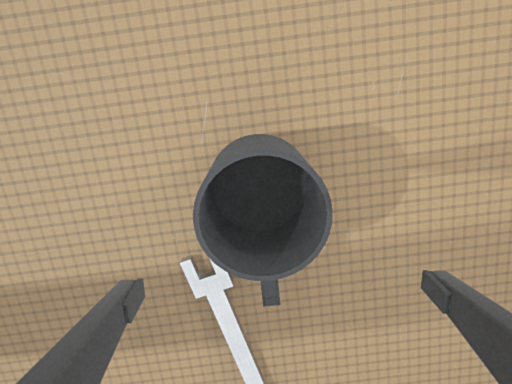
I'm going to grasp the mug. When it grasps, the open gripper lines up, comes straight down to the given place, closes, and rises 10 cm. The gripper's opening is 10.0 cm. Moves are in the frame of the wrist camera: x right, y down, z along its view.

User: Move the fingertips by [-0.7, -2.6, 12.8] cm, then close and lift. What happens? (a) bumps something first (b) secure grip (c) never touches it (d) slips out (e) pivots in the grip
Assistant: b

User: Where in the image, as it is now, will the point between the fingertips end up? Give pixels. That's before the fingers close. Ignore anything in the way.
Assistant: [260, 201]

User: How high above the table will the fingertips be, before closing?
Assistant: 3.1 cm

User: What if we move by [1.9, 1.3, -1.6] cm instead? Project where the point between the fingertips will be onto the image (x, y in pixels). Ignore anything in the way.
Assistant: [346, 338]

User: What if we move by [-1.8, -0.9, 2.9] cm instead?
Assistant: [238, 245]

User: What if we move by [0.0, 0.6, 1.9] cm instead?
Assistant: [279, 286]

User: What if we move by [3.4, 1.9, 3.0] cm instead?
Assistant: [353, 309]
